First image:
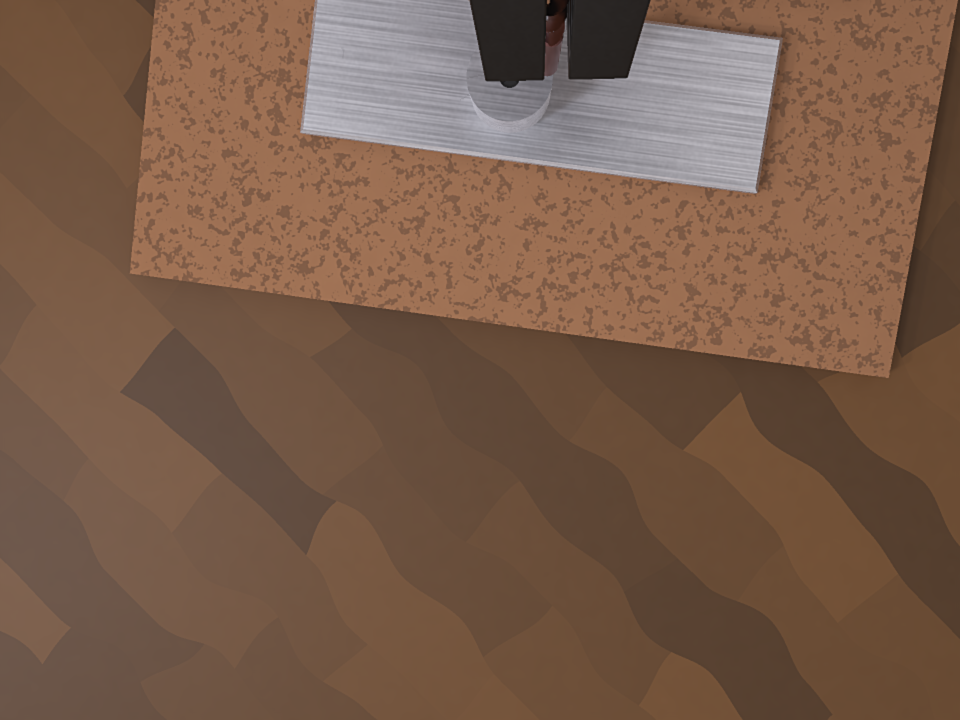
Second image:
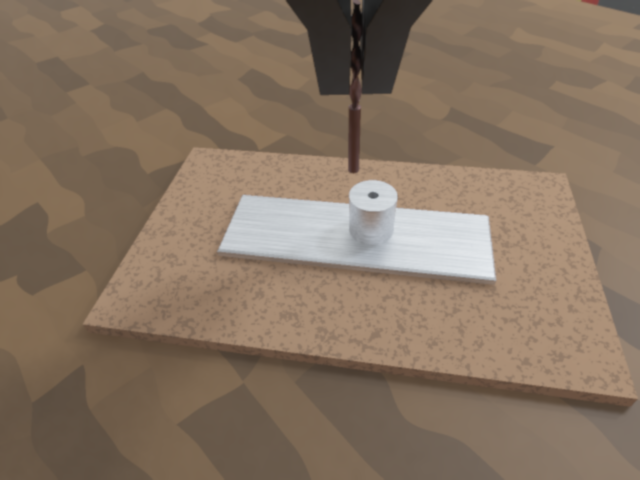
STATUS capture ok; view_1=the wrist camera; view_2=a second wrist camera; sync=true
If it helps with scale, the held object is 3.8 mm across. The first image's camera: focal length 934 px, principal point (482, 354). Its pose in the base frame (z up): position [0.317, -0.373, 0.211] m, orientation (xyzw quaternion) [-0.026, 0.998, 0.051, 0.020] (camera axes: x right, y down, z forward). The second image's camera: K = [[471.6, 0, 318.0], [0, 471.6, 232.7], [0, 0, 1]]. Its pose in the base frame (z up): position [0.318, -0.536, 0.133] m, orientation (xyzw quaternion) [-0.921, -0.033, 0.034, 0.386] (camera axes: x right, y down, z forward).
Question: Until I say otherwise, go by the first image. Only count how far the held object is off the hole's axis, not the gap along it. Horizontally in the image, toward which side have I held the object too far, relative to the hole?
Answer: The right.
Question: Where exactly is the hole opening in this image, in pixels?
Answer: (509, 77)
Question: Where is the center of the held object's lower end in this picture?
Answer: (547, 66)
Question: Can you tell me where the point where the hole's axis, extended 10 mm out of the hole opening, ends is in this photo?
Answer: (508, 66)
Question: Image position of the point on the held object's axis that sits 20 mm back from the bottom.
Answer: (550, 40)
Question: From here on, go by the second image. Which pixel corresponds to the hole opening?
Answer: (373, 195)
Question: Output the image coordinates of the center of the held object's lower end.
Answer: (353, 171)
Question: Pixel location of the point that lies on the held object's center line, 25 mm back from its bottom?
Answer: (354, 104)
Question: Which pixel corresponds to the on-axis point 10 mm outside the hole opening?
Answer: (374, 172)
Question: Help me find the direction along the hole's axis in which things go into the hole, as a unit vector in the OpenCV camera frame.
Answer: [0.04, 0.71, 0.70]
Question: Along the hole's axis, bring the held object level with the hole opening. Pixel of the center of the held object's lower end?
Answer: (353, 195)
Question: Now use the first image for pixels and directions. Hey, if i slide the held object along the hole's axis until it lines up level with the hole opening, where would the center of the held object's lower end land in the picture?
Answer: (545, 77)
